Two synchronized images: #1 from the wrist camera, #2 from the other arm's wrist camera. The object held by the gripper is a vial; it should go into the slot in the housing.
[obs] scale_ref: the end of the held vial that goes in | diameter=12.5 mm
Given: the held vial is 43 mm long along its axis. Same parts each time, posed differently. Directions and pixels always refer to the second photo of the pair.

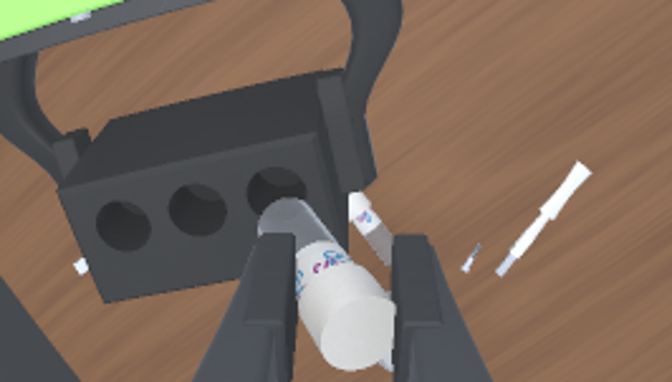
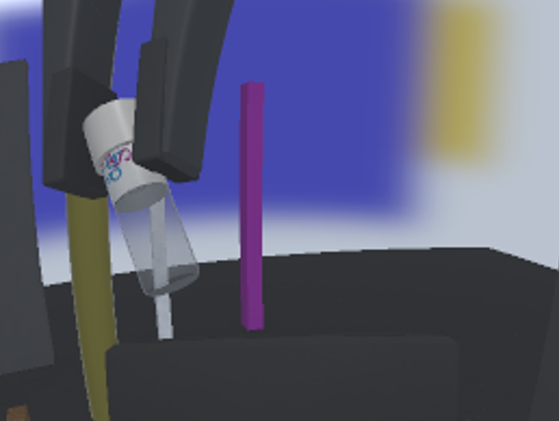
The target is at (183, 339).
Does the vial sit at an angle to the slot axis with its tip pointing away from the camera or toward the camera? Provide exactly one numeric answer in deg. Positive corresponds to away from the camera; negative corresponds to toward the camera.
-10
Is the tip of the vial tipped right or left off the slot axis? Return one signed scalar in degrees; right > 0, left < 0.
19
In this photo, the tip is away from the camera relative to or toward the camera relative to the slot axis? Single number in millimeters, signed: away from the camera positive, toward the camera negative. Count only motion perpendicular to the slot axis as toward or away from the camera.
2
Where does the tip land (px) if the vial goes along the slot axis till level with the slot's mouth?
(174, 339)

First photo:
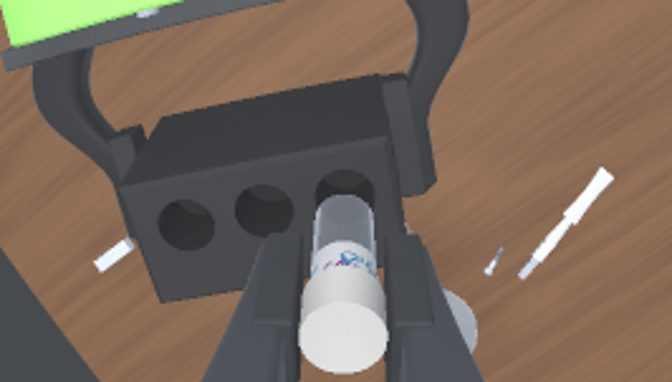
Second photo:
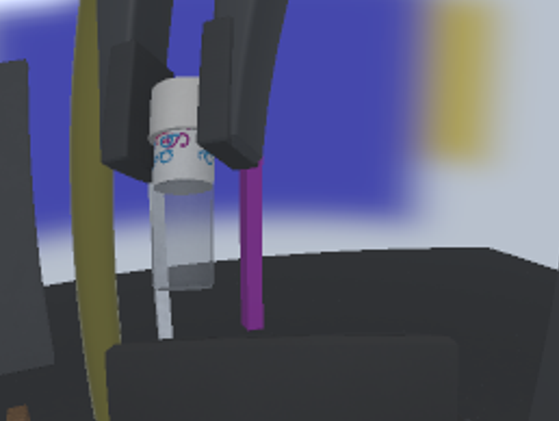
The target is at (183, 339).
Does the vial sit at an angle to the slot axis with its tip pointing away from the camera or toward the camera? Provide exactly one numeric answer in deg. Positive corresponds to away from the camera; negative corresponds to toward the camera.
0
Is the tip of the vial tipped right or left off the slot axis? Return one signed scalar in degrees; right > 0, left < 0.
0
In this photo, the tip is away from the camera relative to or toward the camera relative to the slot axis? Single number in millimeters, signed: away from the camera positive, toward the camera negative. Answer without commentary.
0
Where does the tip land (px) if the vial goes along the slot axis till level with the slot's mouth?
(184, 339)

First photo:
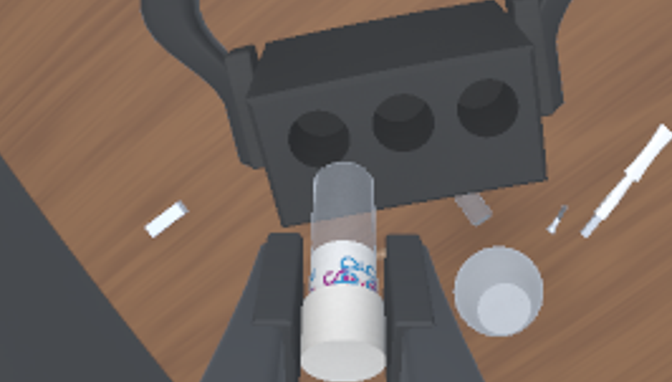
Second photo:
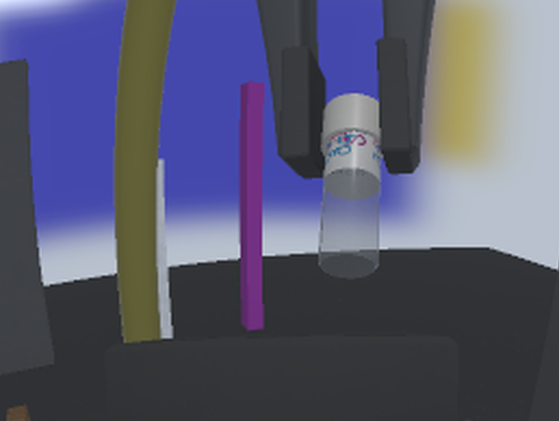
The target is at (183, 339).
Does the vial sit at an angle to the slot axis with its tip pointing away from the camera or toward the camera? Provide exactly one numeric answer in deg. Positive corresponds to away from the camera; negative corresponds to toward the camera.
-20
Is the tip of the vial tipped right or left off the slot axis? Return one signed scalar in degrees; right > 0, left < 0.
-6
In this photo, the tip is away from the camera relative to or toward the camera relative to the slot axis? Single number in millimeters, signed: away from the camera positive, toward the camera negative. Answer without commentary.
1
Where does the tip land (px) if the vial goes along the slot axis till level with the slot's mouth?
(348, 334)

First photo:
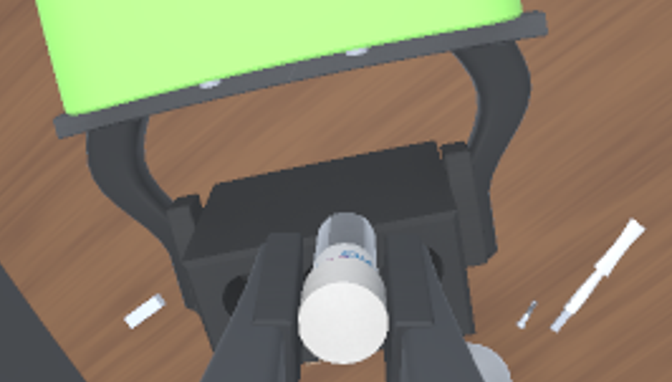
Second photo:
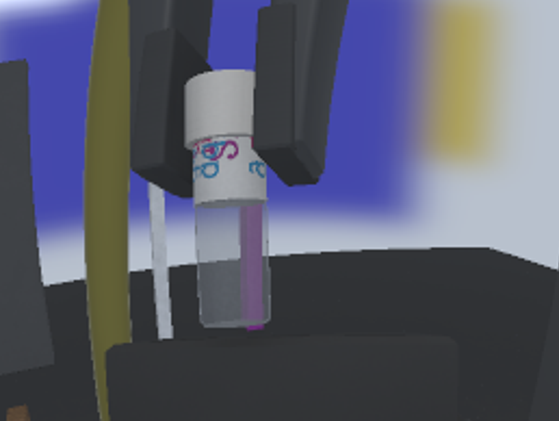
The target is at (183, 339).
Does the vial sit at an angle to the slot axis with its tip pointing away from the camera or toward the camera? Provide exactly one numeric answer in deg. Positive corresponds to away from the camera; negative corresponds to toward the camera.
6
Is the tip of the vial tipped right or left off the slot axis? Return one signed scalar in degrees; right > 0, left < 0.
2
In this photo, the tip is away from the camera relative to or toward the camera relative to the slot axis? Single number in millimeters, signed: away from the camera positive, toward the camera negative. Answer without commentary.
-15
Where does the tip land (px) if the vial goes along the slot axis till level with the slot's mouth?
(236, 338)

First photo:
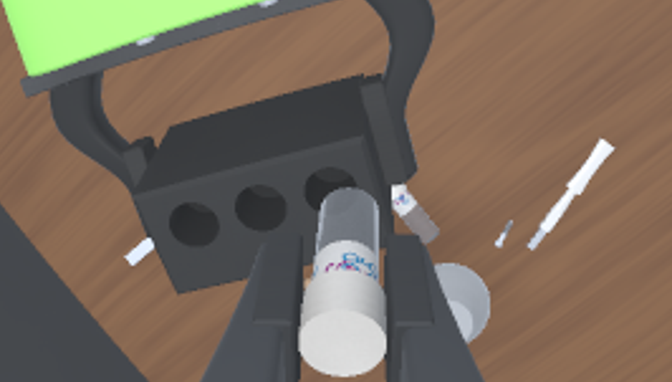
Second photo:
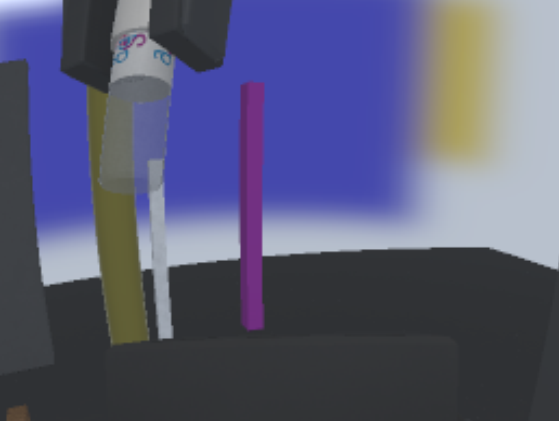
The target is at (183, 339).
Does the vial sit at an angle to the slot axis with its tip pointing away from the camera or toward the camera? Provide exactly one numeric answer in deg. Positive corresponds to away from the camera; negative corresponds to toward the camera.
-1
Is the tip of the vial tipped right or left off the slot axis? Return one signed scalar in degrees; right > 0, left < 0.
-2
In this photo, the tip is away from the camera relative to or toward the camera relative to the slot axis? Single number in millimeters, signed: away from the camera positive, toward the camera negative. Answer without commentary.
-7
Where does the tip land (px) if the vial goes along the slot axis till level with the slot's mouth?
(131, 343)

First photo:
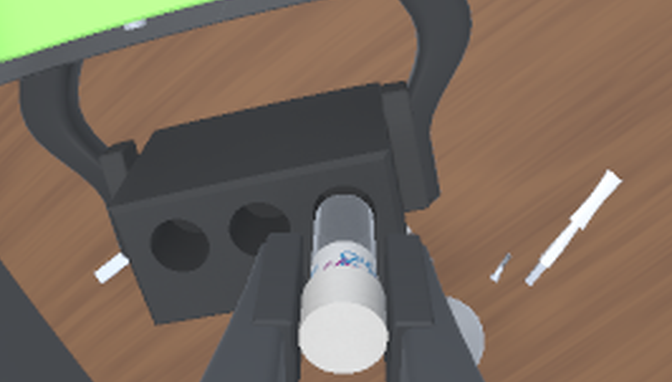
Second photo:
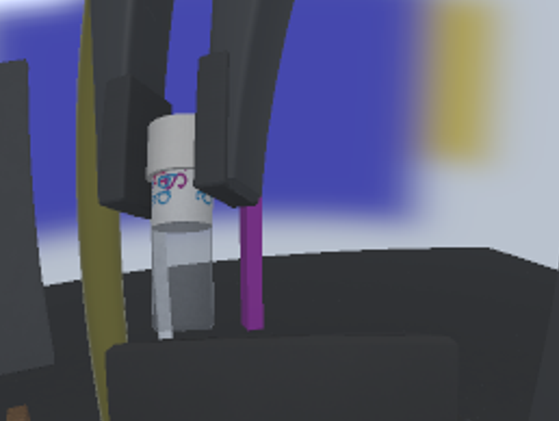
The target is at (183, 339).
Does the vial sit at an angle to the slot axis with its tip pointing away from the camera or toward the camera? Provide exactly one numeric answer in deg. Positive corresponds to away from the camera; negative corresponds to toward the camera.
0
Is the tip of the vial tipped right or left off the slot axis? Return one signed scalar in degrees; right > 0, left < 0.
0
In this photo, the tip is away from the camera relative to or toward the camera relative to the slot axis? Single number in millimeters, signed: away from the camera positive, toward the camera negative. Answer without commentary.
0
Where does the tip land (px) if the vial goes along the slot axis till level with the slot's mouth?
(183, 339)
